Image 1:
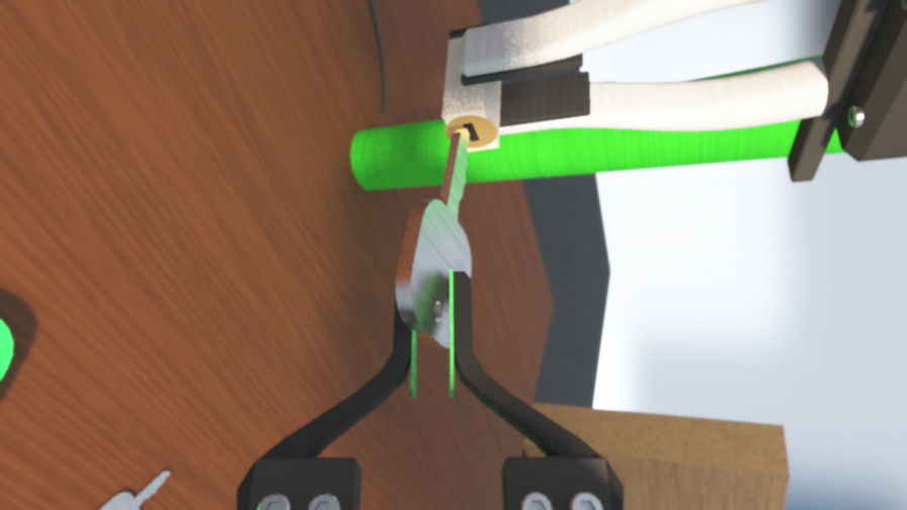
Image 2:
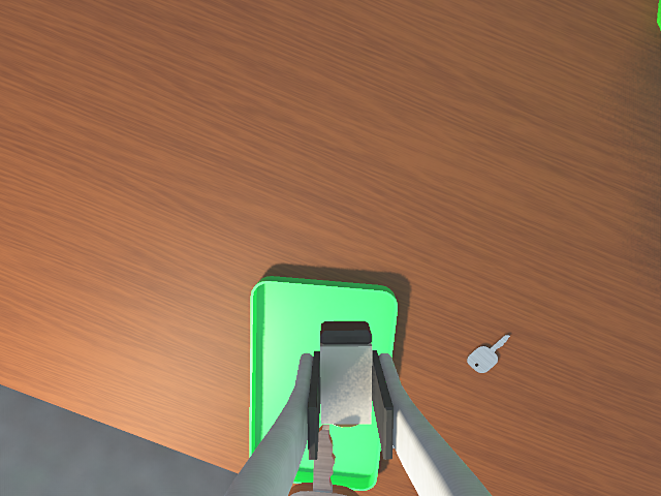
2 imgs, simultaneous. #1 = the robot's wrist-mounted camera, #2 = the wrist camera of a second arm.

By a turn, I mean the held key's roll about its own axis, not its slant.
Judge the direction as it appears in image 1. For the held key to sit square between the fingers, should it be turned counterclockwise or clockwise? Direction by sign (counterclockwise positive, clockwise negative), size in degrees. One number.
-22
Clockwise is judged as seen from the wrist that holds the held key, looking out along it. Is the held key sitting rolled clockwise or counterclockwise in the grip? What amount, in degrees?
counterclockwise, 22°
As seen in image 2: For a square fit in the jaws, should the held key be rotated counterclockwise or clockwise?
counterclockwise
